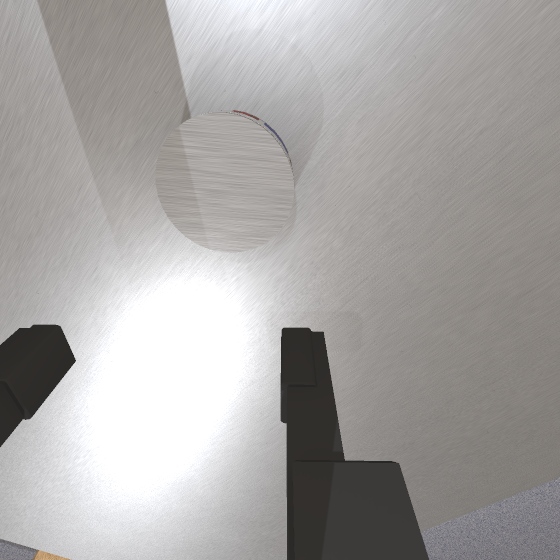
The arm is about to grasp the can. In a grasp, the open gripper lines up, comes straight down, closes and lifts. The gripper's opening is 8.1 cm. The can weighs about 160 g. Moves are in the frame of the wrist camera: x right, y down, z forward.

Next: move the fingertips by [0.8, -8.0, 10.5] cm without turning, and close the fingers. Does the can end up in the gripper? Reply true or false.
false

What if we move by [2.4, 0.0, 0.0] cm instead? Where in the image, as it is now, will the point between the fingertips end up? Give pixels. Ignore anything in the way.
[238, 344]

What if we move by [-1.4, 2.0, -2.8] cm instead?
[95, 432]

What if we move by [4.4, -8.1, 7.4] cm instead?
[286, 189]

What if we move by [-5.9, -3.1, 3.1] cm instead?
[73, 267]

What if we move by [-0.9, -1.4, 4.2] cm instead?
[184, 300]

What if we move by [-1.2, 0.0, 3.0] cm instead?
[171, 331]

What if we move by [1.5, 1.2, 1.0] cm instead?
[218, 369]

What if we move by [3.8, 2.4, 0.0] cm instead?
[275, 406]
